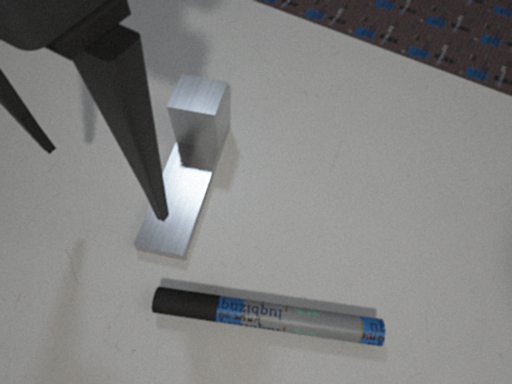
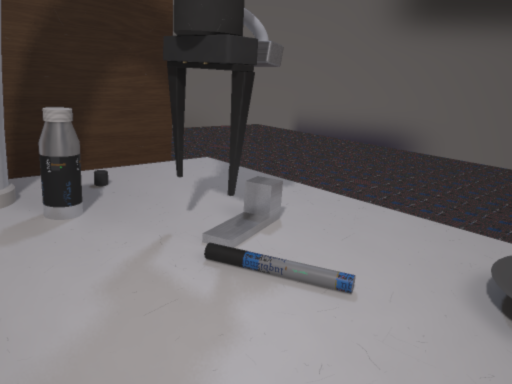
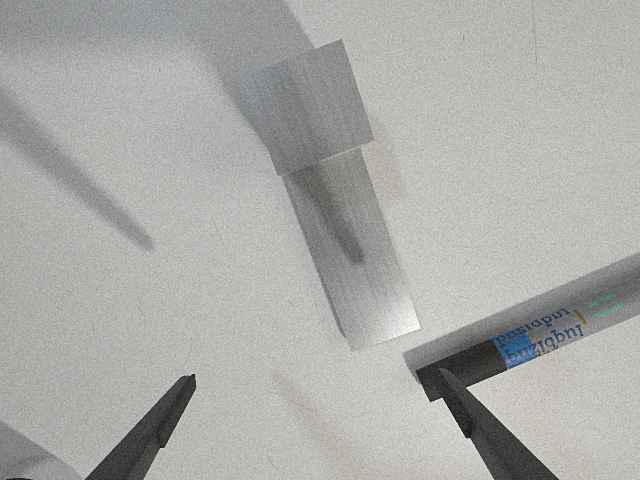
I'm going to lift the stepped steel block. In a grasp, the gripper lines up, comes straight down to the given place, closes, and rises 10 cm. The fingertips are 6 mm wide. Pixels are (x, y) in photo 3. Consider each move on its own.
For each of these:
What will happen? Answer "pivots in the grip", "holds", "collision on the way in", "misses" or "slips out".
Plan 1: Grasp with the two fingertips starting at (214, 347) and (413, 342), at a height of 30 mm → misses
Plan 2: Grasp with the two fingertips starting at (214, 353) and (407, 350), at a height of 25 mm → misses
